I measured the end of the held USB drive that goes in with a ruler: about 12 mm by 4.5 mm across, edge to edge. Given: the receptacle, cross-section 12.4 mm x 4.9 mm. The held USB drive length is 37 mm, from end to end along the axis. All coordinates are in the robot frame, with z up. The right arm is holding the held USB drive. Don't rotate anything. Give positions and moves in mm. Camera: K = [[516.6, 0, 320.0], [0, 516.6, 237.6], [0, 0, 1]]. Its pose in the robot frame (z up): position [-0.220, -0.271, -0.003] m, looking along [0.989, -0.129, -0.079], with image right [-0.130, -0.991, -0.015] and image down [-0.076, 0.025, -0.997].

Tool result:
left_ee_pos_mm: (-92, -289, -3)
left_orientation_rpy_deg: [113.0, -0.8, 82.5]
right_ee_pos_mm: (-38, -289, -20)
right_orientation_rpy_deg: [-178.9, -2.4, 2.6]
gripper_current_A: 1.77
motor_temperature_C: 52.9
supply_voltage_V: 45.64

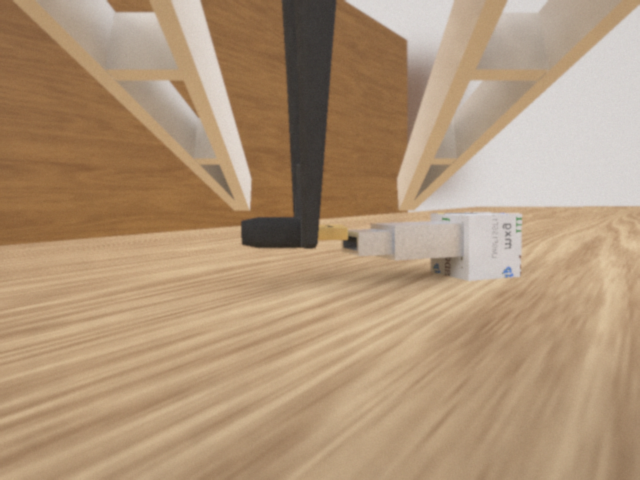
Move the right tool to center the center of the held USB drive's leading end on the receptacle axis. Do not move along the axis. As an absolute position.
(-38, -289, -24)
